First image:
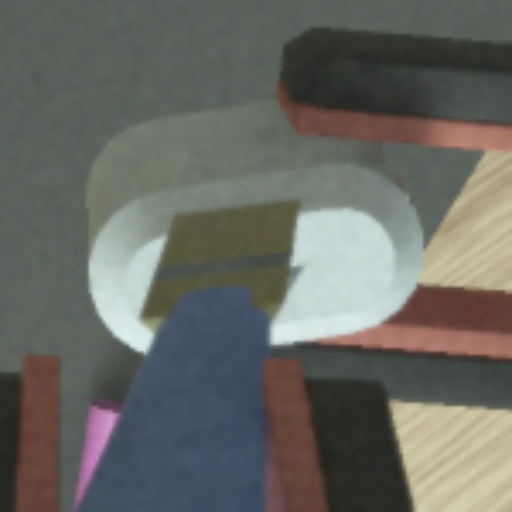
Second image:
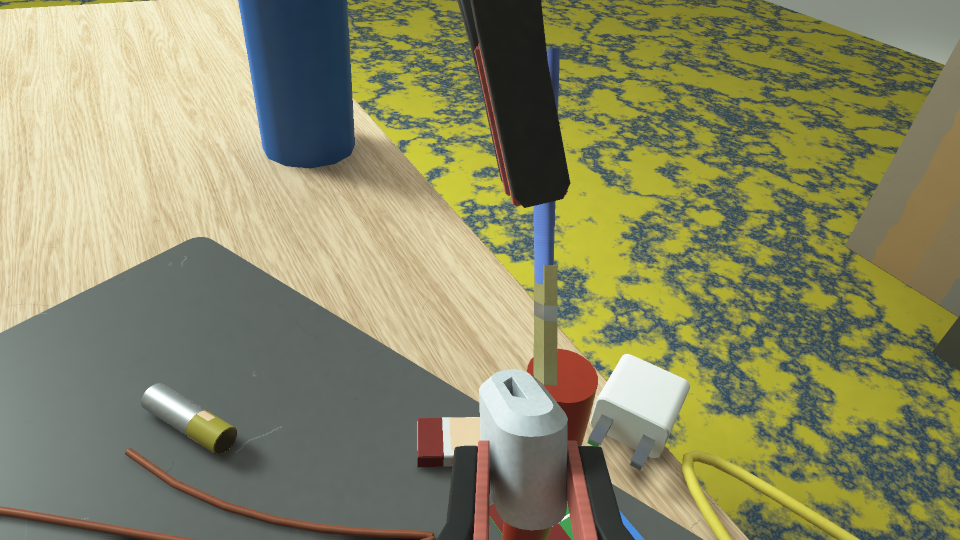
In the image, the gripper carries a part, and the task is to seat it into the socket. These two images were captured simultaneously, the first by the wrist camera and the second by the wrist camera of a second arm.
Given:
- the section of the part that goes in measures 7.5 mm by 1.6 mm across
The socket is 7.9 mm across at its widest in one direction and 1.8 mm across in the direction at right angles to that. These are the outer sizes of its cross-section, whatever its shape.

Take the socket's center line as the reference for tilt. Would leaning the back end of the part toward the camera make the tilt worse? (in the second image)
No

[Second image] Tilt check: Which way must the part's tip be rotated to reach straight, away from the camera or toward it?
The tip must be rotated 9° away from the camera.

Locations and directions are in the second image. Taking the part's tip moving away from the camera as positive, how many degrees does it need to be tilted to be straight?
9°

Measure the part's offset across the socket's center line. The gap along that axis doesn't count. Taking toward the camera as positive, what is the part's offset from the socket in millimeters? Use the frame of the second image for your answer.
-1 mm

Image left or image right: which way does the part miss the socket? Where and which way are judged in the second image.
Image right

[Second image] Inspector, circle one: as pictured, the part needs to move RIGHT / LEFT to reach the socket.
Left

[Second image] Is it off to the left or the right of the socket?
right
